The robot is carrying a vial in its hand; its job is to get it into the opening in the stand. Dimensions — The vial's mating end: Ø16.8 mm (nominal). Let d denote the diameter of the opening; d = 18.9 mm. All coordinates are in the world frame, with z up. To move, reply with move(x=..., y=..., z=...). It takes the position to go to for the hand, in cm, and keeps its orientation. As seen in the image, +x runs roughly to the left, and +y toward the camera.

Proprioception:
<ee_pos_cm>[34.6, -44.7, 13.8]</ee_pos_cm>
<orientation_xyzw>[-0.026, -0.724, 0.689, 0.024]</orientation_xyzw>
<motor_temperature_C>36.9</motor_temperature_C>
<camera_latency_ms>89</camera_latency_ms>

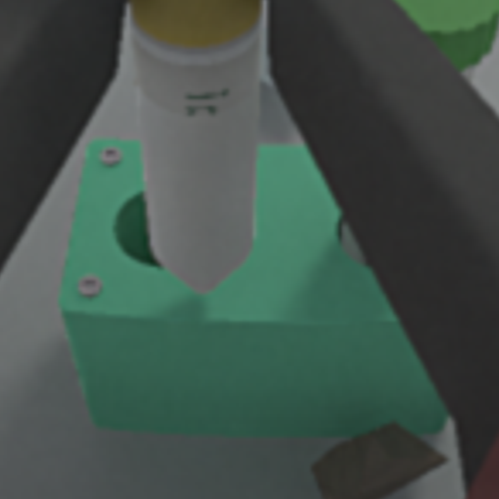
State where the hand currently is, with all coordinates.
[34.6, -44.7, 13.8]
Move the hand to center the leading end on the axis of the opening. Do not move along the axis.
move(x=35.2, y=-46.2, z=13.8)
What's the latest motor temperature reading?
36.9 C
